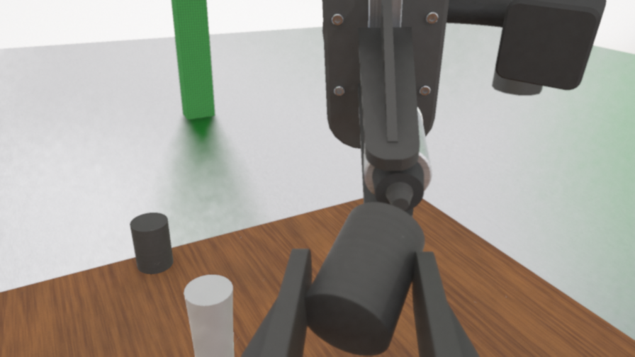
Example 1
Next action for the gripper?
Tilt the gripped cap's tail end 19.4 deg right and 3.7 deg to the near side, pivoting on its leading end. Shift the gripped cap 0.45 cm right and 0.28 cm to the far side. Then guide it straight on.
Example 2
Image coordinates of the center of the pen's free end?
[400, 205]
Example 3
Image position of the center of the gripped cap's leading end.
[385, 232]
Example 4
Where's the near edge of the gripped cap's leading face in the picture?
[381, 201]
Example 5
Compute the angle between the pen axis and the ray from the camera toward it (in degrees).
38.1 deg
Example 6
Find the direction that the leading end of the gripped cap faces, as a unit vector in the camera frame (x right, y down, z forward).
[0.39, -0.62, 0.68]
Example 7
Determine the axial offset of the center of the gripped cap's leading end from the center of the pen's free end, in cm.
1.45 cm
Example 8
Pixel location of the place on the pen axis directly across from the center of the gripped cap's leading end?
[403, 239]
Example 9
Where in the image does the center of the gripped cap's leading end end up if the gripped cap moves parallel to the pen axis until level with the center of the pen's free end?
[383, 198]
